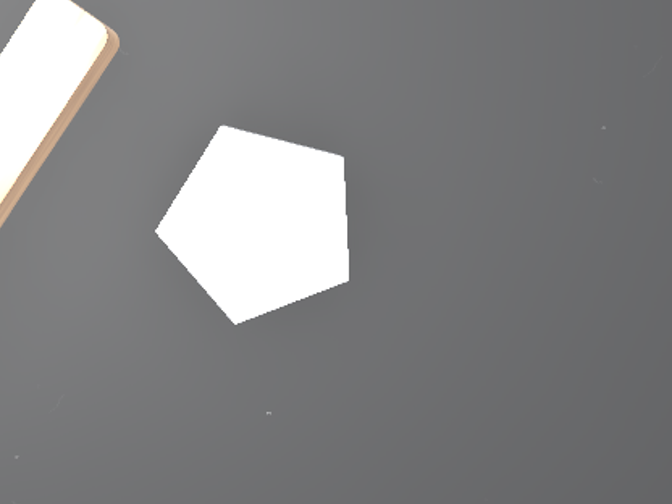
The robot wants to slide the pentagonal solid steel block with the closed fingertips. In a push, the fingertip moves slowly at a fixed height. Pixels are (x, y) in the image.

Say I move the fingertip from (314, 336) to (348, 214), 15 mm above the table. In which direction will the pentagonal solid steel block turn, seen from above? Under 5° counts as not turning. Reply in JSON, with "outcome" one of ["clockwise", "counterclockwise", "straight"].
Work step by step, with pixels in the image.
In the image, it goes mostly up.
The center of mass is at (260, 221).
The push's line passes right of the center of mass.
Pushing up, right of the center of mass, turns it counterclockwise.
Answer: {"outcome": "counterclockwise"}
